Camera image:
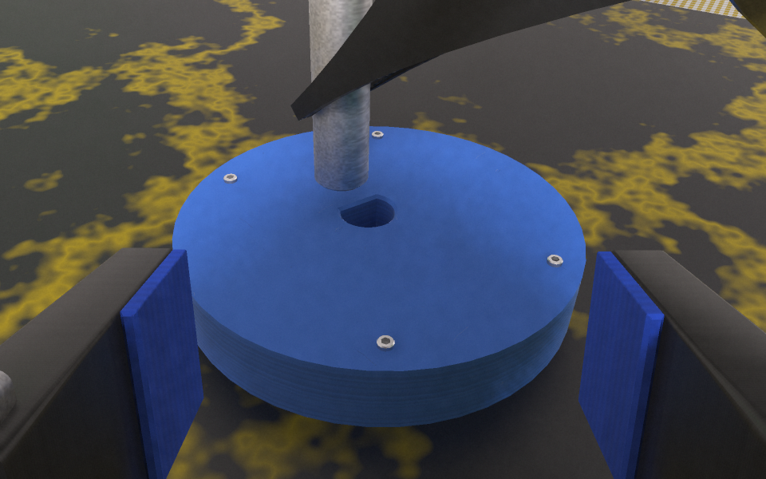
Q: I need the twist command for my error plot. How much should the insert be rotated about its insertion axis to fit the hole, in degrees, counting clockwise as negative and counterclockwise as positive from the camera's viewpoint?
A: -12.4°

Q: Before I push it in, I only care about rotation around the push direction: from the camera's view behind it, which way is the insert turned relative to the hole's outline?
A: Counterclockwise

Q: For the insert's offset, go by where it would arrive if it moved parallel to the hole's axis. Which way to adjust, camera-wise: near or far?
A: Near.

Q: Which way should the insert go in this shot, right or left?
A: It should go right.
